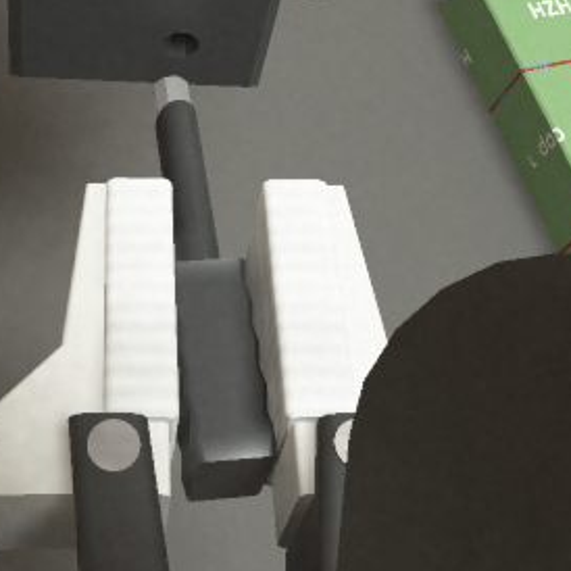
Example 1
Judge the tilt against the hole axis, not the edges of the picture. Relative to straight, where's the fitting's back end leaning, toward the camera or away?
It's leaning away from the camera.

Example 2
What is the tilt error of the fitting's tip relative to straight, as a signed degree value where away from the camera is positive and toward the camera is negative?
-2°

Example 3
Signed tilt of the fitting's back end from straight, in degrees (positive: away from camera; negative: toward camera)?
+2°

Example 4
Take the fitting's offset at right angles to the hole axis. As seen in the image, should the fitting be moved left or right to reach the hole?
Right

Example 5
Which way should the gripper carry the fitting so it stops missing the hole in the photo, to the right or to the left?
It should carry it to the right.

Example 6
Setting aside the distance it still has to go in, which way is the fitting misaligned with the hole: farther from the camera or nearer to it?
Farther

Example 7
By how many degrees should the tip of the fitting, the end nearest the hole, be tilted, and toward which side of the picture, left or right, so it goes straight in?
5° to the right

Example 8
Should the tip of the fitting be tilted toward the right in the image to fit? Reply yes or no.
yes
